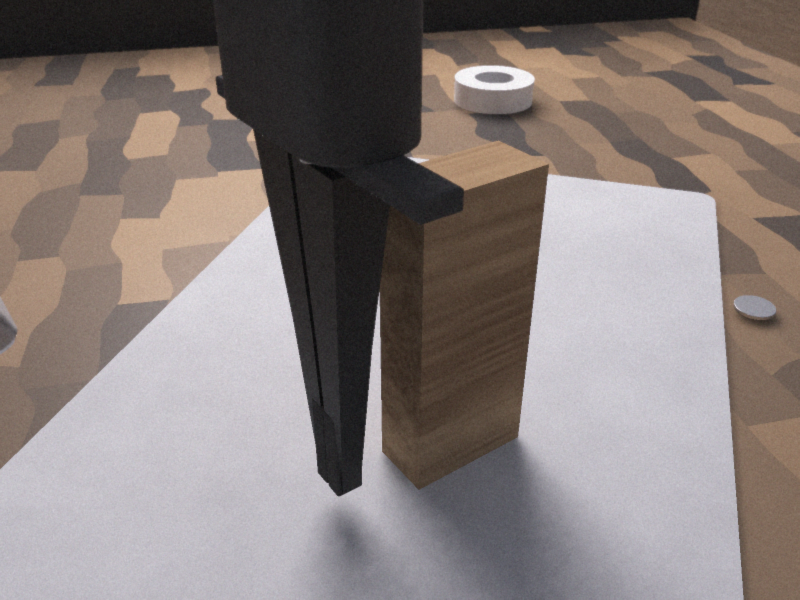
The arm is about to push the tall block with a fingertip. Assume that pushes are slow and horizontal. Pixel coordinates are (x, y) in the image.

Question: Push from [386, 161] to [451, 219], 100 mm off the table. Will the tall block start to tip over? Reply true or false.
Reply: true
